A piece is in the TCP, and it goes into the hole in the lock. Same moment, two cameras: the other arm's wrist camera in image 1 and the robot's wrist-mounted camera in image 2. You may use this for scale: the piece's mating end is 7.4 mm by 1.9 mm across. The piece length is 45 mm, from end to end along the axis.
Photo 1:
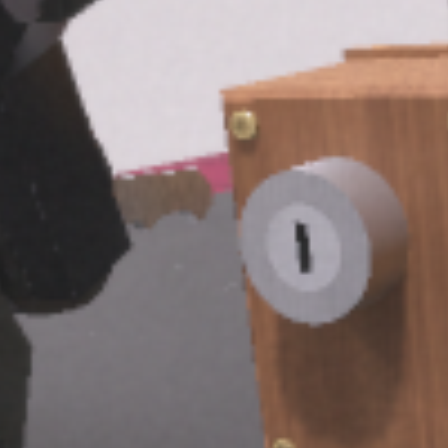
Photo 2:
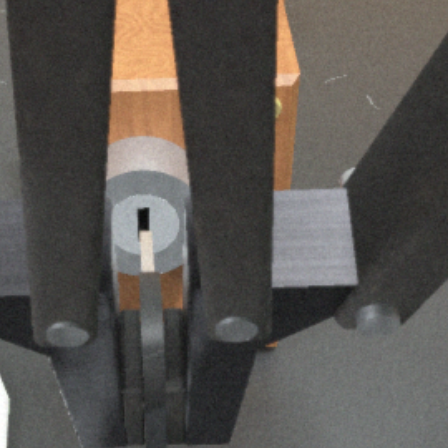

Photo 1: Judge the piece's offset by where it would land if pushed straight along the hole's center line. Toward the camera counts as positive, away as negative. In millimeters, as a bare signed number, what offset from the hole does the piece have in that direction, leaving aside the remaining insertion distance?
3.8
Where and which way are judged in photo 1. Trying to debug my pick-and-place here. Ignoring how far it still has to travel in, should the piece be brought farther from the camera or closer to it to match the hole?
Farther
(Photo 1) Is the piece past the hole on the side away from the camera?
No
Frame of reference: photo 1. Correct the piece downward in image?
Yes
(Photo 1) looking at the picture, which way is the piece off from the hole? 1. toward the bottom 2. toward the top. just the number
2
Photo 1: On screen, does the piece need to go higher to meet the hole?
No
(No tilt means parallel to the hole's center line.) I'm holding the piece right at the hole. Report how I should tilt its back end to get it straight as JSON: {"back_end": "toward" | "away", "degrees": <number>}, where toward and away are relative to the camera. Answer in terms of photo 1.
{"back_end": "away", "degrees": 2}
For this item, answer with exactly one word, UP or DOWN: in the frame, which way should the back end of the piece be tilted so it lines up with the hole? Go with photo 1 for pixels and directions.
DOWN
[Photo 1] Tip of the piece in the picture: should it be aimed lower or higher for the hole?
higher
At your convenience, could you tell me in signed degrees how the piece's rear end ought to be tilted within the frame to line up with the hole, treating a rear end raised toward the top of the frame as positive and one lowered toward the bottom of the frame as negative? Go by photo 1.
-6°
